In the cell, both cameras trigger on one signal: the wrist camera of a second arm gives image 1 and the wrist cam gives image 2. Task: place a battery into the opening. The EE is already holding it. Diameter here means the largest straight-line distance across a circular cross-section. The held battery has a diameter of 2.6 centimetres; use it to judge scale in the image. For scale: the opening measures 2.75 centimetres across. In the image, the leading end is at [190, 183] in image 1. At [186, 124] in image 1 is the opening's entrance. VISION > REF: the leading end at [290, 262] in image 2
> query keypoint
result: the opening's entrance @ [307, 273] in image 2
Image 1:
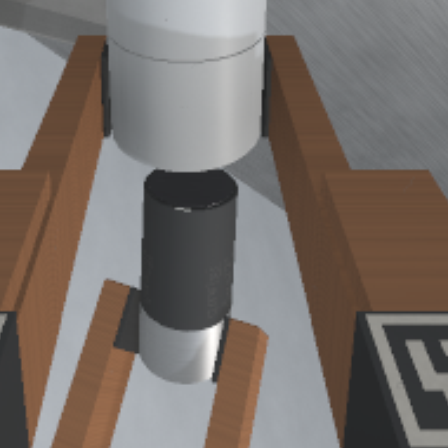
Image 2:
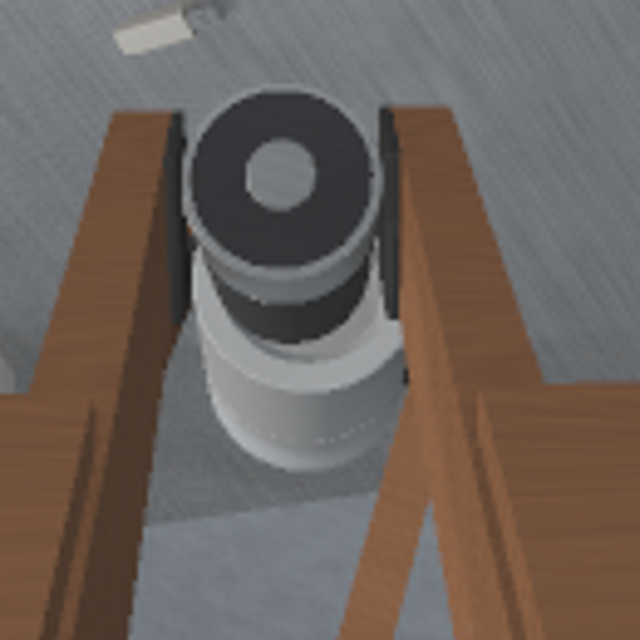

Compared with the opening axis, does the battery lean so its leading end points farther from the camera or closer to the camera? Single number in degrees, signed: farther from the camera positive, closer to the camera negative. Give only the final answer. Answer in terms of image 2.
+10
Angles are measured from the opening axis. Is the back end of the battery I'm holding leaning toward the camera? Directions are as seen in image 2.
Yes.
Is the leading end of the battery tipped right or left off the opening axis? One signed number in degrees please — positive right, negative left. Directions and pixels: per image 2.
+1
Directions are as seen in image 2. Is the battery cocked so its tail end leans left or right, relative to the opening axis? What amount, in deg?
Left, 1°
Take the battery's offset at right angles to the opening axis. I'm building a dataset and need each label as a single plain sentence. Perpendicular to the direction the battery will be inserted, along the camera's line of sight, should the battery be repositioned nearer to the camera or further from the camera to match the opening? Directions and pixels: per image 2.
It should be repositioned further from the camera.
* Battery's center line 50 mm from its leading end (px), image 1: [183, 347]
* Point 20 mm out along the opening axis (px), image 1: [186, 185]
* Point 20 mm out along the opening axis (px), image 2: [308, 225]
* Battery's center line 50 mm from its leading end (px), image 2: [281, 176]
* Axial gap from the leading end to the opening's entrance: 15.3 mm
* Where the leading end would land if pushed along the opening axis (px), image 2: [291, 297]
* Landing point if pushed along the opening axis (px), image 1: [191, 135]
